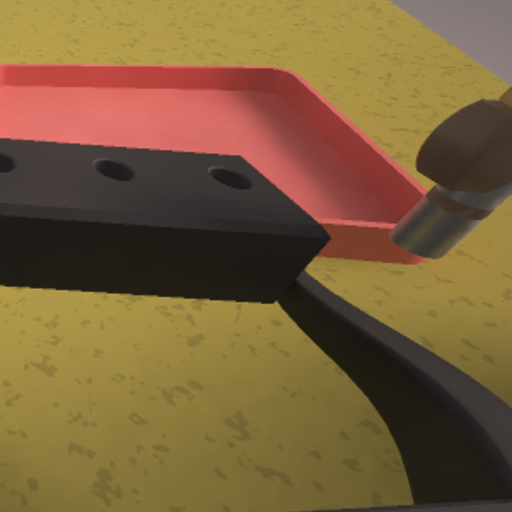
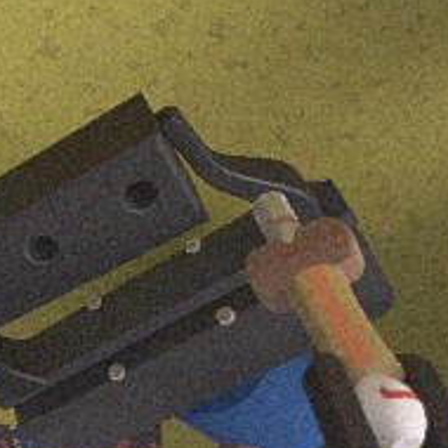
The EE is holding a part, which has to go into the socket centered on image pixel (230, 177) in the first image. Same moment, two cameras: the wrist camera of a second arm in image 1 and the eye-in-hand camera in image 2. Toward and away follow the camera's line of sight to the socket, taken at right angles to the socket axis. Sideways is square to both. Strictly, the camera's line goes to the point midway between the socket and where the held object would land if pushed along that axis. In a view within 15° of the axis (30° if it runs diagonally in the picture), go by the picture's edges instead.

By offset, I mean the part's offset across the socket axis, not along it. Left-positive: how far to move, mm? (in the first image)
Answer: 26.1 mm

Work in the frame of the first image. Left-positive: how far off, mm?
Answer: -26.1 mm

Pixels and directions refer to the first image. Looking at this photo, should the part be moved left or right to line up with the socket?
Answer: It should be moved left.
